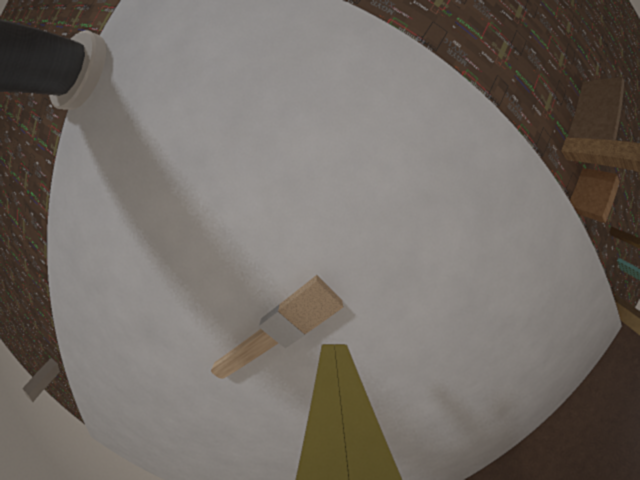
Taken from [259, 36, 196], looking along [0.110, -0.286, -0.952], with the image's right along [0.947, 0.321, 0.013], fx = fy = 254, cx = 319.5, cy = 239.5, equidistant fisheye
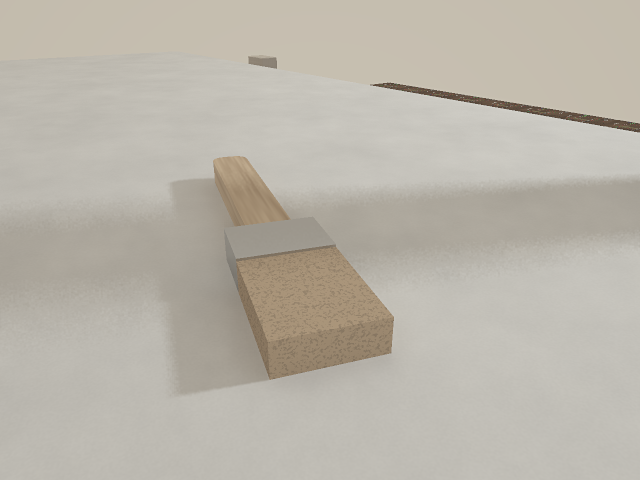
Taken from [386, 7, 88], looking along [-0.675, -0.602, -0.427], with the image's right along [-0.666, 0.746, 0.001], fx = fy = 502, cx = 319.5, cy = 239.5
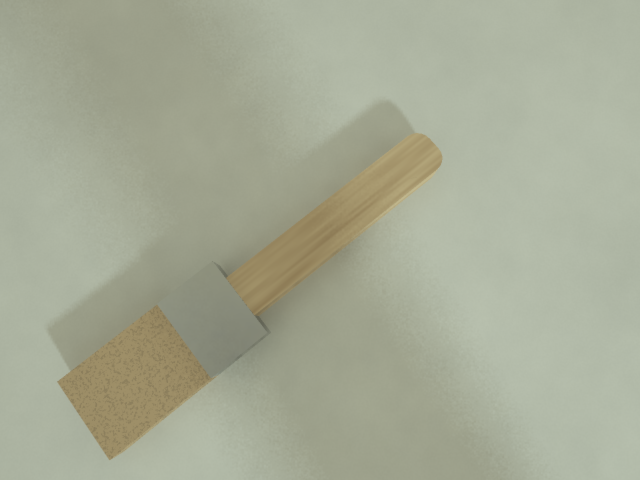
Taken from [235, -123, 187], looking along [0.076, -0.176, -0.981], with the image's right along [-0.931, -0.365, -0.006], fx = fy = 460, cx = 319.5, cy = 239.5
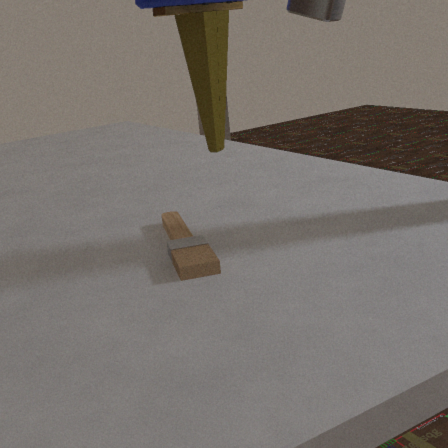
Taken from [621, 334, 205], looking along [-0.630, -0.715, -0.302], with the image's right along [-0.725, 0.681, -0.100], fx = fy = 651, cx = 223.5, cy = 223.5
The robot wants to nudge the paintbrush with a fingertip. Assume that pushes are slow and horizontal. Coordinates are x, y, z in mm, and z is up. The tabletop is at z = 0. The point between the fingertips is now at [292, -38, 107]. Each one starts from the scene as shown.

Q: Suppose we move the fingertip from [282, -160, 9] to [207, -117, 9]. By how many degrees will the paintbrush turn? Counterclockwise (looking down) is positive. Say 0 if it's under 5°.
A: -46

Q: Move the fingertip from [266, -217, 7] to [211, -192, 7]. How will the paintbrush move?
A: It slides, and turns clockwise by about 15° (seen from above).

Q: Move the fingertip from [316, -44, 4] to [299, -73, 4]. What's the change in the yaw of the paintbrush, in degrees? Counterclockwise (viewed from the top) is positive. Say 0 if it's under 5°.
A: 0
